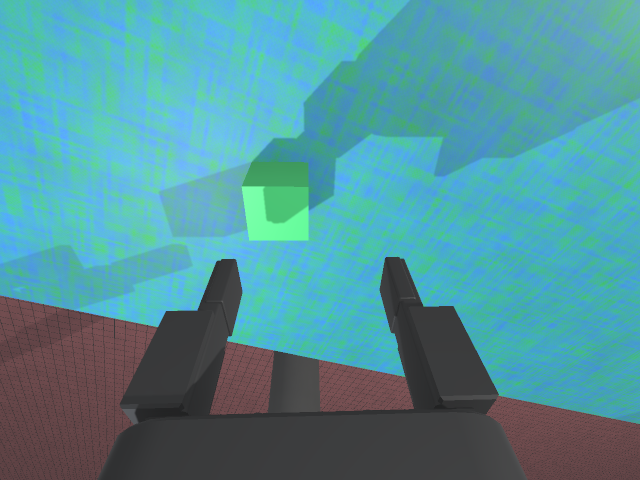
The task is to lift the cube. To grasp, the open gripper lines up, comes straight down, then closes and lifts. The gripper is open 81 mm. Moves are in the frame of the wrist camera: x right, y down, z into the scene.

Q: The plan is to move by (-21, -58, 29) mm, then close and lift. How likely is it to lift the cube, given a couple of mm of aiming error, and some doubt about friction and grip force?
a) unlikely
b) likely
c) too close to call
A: b

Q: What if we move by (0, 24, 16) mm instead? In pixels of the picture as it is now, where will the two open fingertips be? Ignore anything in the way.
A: (246, 312) and (376, 310)

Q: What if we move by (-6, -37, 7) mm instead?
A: (233, 212) and (370, 211)

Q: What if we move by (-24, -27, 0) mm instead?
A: (197, 229) and (340, 227)

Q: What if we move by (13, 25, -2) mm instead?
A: (262, 322) and (405, 319)
